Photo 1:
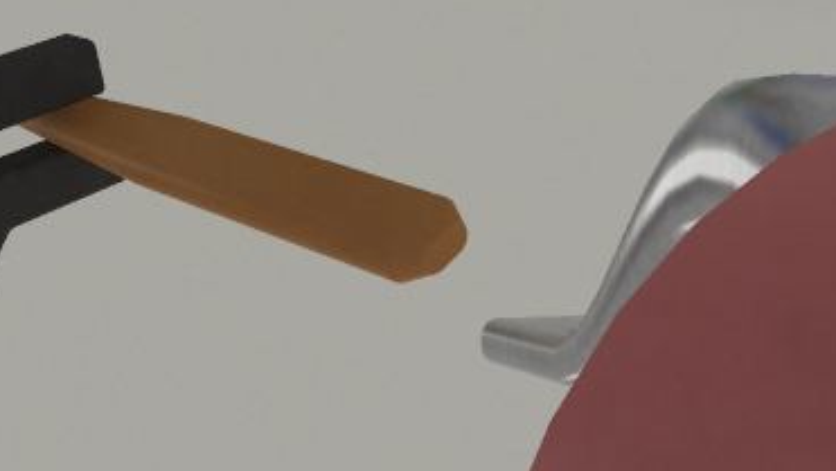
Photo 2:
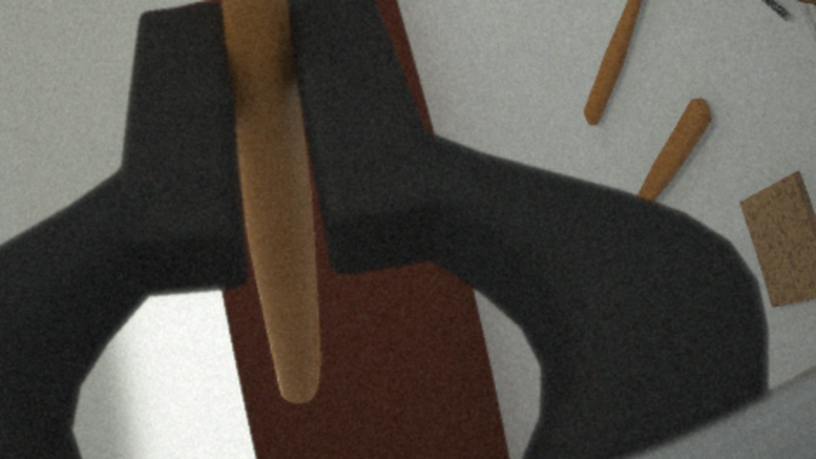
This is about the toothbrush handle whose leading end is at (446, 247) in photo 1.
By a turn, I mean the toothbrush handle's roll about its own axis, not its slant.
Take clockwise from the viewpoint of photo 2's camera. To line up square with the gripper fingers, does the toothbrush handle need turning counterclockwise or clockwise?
counterclockwise
